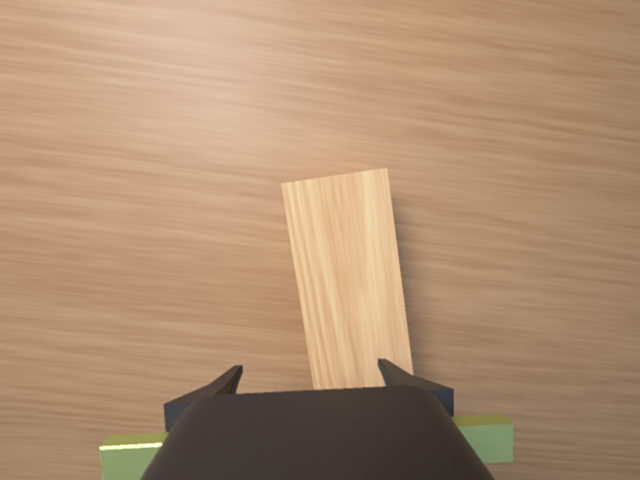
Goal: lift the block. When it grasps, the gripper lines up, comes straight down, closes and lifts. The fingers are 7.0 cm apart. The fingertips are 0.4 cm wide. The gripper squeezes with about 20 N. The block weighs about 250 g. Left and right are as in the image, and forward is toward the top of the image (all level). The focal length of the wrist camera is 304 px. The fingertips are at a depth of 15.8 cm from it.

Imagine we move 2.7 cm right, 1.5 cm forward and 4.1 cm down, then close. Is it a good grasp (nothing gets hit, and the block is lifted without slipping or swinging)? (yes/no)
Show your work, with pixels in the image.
Open fingertips: (297, 313) and (403, 309)
Their height above the table: 1.9 cm
Way in: clear.
The fingers overlap it by 2.2 cm from their tips.
Width at the pads: 6.0 cm
Once gripped, the pads press on it about 5° from head-on.
Weight: about 250 g
Center of mass: (350, 313), 0.3 cm horizontally from the middle of where it's gripped
The pads can hold that.
Answer: yes

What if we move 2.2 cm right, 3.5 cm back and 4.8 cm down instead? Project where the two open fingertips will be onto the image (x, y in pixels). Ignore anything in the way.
(291, 381) and (391, 376)

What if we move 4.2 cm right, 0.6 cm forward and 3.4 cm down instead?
(321, 331) and (431, 326)
